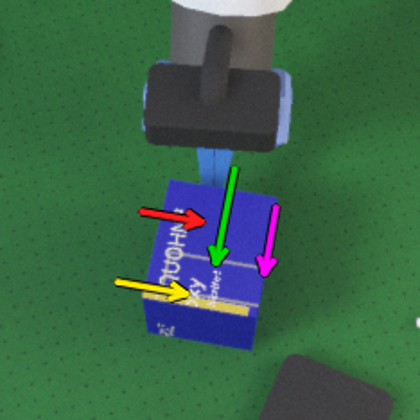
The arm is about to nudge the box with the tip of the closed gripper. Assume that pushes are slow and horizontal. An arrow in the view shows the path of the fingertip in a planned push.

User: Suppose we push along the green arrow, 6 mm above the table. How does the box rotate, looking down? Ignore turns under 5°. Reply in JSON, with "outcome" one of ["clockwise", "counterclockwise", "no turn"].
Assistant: {"outcome": "no turn"}
